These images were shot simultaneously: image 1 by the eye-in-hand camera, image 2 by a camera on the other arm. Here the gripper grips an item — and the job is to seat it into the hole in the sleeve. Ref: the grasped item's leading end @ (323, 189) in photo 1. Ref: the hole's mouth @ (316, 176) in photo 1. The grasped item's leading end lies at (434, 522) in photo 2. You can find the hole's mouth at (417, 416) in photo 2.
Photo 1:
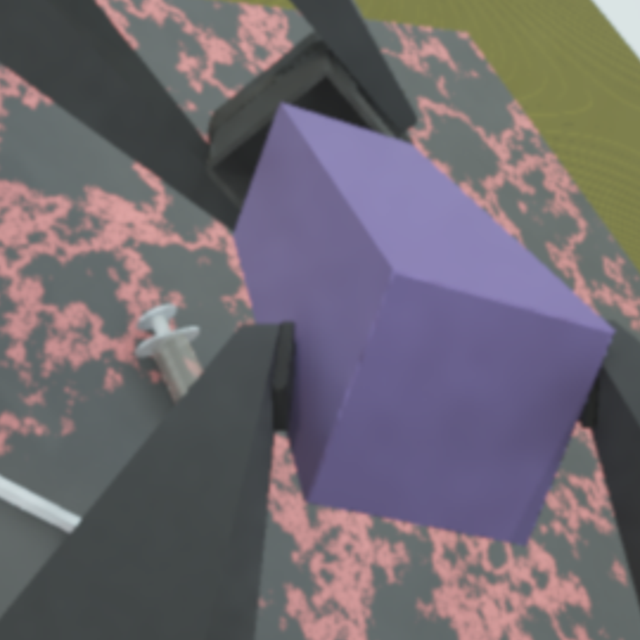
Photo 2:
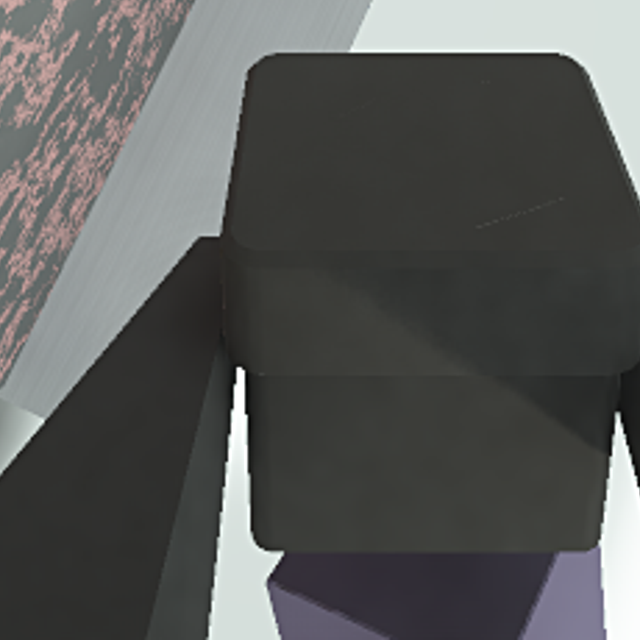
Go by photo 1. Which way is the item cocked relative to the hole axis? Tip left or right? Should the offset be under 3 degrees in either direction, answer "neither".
Left
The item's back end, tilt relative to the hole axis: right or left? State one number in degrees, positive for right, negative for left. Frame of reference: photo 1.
8
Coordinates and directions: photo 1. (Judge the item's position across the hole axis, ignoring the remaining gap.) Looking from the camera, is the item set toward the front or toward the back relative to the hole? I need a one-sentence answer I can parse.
It is set toward the front.
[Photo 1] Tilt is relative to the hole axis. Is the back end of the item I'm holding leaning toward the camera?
Yes.
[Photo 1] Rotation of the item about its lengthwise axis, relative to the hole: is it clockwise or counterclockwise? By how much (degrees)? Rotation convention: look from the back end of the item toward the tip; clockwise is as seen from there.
30 degrees counterclockwise
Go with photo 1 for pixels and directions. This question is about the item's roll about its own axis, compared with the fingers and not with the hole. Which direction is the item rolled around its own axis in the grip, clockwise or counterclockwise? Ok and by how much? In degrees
21 degrees clockwise
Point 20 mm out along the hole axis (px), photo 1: (320, 212)
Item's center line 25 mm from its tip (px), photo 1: (349, 232)
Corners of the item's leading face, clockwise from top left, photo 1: (280, 102), (412, 144), (363, 272), (232, 236)
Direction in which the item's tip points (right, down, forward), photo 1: [-0.22, -0.20, 0.95]
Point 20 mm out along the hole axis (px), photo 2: (412, 547)
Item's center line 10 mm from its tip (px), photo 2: (443, 580)
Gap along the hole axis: 14.4 mm
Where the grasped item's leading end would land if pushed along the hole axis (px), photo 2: (438, 426)
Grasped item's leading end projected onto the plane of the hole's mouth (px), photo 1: (320, 165)
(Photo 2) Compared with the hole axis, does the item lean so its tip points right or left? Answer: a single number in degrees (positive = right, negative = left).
-8
